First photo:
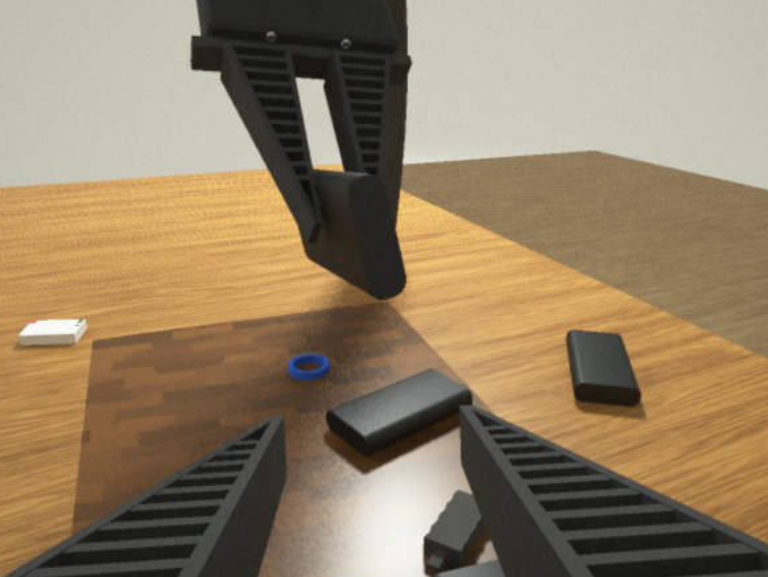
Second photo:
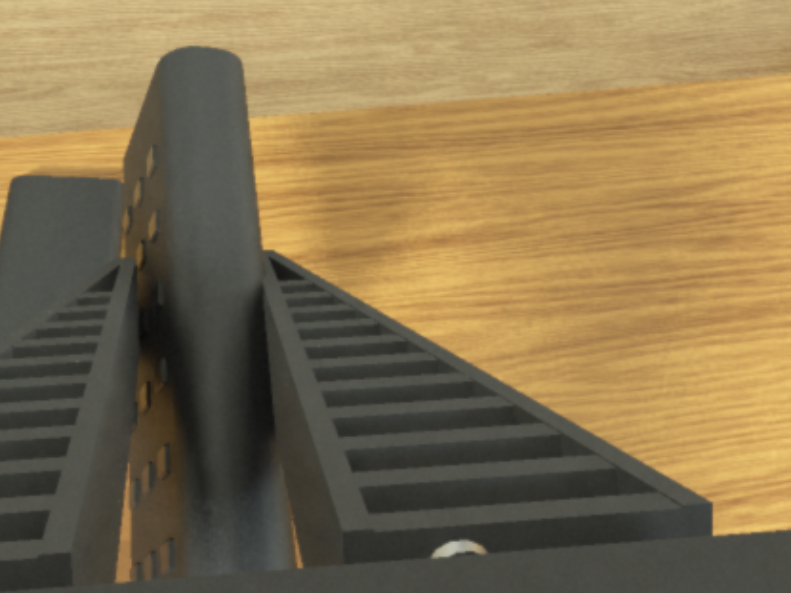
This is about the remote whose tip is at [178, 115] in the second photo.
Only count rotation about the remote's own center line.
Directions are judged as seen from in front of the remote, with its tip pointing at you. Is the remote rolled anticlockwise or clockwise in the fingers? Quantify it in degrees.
Anticlockwise, 15°
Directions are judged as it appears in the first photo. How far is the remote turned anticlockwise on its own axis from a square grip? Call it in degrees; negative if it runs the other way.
15
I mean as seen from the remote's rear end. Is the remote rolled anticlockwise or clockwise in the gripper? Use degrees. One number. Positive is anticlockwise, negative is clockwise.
-15
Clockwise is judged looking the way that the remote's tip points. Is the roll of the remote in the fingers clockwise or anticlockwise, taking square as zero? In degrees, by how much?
Clockwise, 15°
